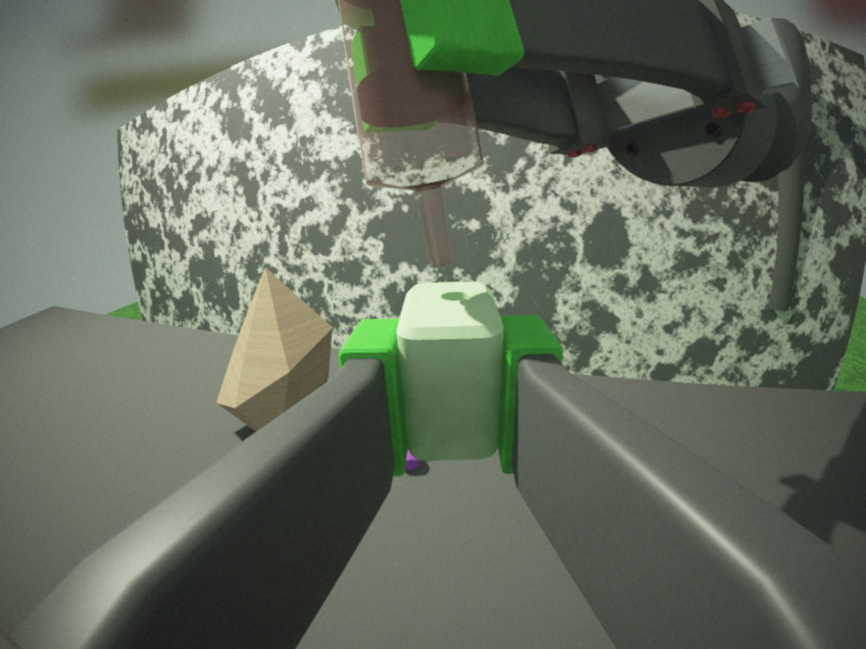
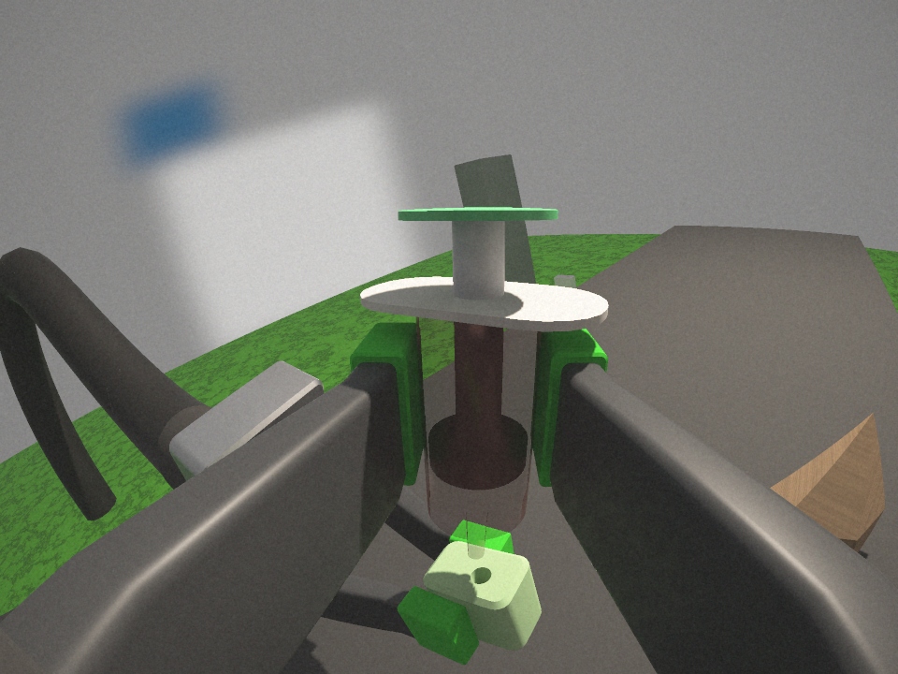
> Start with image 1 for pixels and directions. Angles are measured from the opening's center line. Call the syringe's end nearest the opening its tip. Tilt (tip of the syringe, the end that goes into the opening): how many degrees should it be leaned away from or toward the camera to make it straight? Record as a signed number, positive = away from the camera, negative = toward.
12°
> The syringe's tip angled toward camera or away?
toward
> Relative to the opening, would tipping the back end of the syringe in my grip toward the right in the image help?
Yes
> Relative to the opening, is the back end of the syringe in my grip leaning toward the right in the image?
No
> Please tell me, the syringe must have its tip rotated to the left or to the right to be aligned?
To the left.
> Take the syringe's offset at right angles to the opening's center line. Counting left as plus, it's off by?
2 mm
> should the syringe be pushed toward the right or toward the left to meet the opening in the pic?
toward the right
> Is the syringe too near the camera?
Yes
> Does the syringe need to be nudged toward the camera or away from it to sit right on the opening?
Away from it
